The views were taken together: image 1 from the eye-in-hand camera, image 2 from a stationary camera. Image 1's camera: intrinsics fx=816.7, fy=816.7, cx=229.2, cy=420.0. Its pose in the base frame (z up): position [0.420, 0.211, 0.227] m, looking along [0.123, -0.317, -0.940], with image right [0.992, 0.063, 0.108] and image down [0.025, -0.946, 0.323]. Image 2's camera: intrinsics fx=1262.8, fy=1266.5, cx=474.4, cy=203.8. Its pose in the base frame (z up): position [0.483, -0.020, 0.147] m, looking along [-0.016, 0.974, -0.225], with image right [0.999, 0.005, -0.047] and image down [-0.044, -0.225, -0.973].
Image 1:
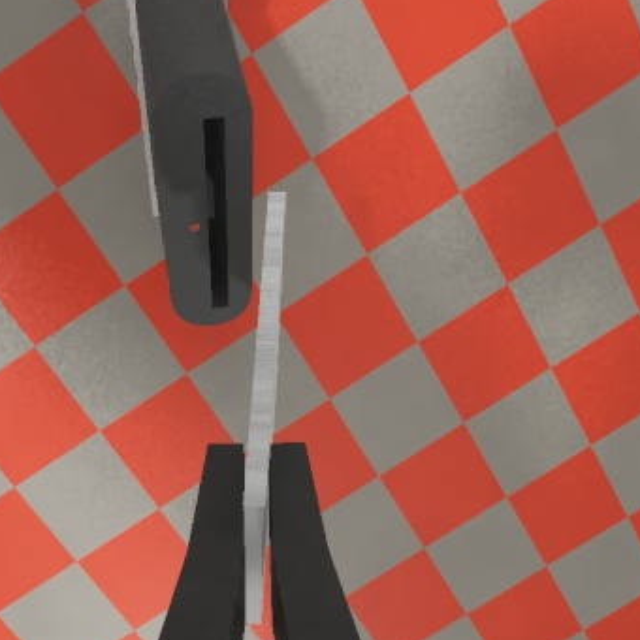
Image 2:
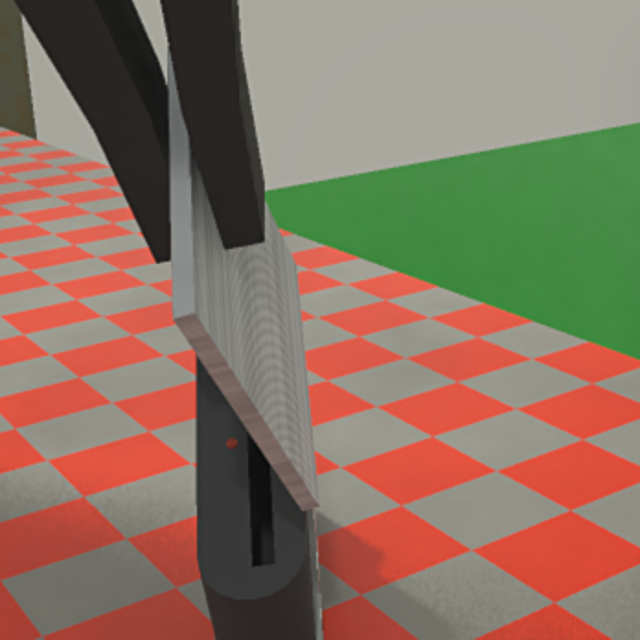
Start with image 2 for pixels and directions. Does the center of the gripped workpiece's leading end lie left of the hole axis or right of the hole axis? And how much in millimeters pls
right, 8.5 mm
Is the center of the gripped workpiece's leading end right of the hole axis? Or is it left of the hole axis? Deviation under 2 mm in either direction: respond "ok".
right
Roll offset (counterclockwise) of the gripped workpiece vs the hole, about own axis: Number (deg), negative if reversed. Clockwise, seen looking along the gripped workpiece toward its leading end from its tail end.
0
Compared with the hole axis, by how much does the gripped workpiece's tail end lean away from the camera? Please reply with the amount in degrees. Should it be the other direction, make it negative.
-4
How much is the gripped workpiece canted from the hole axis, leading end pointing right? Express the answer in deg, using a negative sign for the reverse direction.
13
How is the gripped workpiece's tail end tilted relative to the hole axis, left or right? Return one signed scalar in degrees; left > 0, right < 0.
13
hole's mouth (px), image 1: (217, 223)
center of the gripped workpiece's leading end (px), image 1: (273, 286)
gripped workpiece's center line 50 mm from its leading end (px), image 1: (257, 518)
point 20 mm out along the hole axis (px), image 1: (231, 291)
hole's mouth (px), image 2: (258, 441)
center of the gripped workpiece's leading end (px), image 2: (299, 380)
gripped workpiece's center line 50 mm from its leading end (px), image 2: (203, 209)
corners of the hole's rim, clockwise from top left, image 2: (243, 334), (263, 332), (275, 564), (251, 566)
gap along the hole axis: 19.2 mm
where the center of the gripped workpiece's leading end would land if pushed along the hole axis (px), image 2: (305, 440)
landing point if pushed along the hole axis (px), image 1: (257, 222)
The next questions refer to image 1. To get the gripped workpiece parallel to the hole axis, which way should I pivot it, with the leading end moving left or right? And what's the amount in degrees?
left, 13°
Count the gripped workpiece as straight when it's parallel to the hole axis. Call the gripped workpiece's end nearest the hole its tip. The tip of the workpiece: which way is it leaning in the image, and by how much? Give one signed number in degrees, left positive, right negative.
-13°
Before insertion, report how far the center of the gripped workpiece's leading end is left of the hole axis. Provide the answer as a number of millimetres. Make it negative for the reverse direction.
-8.3
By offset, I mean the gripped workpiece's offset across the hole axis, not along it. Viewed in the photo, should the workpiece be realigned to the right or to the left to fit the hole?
Left
